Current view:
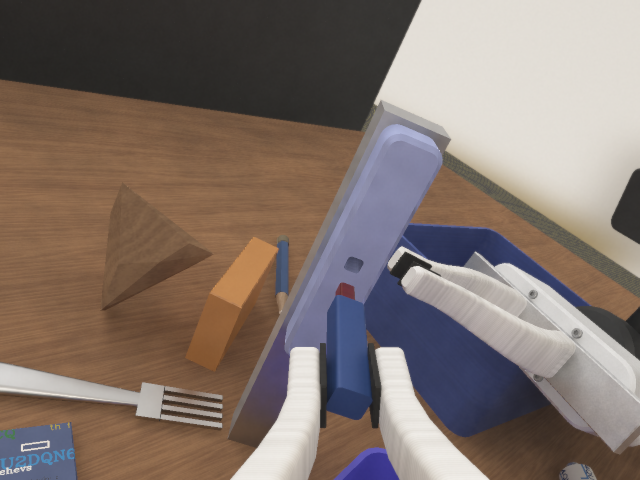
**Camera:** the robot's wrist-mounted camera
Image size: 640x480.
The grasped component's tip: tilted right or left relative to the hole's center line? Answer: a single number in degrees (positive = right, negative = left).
0
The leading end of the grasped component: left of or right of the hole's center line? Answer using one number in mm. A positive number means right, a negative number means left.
-3.2
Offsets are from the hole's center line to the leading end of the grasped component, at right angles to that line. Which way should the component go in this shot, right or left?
It should go right.
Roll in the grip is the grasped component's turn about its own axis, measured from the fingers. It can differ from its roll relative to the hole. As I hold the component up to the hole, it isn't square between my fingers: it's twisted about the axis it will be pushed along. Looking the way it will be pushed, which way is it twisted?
Clockwise
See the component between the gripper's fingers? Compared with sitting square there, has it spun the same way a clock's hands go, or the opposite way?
It has spun the same way as a clock's hands, by 22°.
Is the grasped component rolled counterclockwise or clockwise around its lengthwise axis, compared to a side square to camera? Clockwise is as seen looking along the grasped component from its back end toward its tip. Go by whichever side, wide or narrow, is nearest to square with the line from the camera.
clockwise
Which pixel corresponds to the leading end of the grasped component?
(344, 289)
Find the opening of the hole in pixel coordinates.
(353, 265)
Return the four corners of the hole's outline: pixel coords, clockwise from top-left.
(349, 255), (364, 261), (357, 274), (342, 268)
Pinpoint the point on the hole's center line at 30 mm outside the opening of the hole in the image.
(357, 319)
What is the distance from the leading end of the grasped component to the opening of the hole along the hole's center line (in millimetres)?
15.1 mm
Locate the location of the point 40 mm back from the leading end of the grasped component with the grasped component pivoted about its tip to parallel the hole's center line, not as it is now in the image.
(347, 383)
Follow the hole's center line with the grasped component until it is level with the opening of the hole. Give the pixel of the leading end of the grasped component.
(344, 264)
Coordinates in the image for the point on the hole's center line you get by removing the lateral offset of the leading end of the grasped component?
(355, 290)
